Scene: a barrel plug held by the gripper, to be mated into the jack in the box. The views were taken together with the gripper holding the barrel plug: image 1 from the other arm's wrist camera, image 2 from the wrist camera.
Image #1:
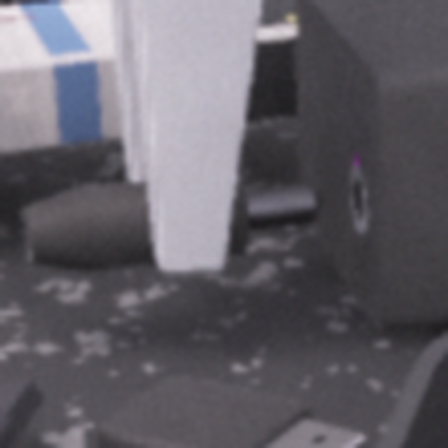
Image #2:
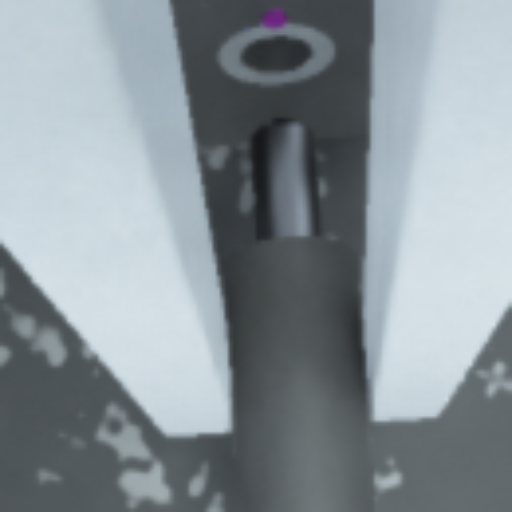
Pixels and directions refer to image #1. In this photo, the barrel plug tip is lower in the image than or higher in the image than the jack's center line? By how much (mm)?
Higher, 0.1 mm
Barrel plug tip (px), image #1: [316, 203]
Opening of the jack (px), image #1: [358, 199]
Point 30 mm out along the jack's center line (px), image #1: [147, 223]
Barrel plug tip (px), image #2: [281, 128]
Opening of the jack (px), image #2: [276, 54]
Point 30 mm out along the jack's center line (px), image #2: [301, 418]
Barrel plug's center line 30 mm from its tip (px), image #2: [306, 491]
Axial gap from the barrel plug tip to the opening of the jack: 6.1 mm
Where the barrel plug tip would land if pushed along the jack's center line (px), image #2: [276, 53]
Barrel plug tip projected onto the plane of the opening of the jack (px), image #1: [358, 198]
